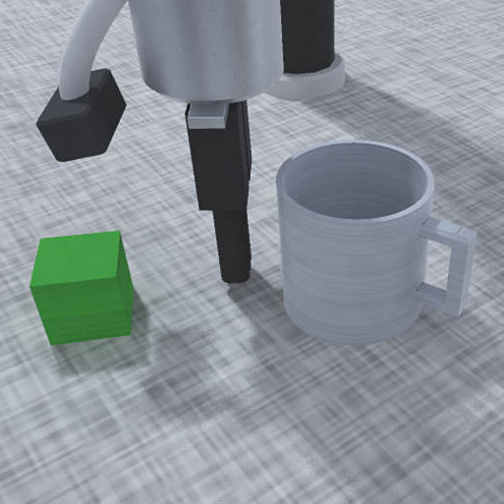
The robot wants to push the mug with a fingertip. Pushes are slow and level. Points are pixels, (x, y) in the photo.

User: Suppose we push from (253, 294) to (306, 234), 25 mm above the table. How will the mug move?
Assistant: It slides, and turns clockwise by about 50° (seen from above).
